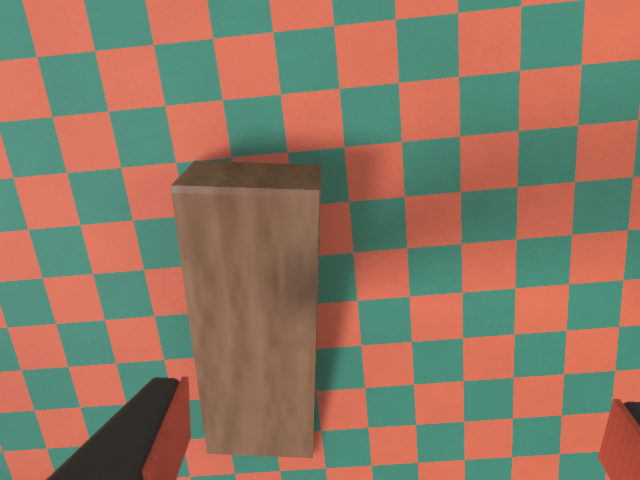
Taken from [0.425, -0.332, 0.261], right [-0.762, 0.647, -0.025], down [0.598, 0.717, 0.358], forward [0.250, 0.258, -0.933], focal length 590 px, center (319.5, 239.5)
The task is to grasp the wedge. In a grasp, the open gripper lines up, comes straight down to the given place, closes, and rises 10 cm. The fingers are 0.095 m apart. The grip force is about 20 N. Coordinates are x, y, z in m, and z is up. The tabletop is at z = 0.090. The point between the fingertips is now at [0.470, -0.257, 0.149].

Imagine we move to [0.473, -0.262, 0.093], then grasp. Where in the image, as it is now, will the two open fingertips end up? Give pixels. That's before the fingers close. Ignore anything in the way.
[213, 291] and [512, 306]

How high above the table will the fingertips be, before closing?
0.003 m

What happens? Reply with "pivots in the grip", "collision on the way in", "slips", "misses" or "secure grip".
collision on the way in

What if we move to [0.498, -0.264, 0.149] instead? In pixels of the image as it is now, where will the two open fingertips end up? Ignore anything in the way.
[87, 450] and [485, 471]

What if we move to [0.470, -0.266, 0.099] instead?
[207, 284] and [518, 300]

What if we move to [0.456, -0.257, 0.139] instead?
[241, 349] and [638, 369]

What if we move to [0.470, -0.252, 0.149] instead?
[206, 421] and [616, 443]
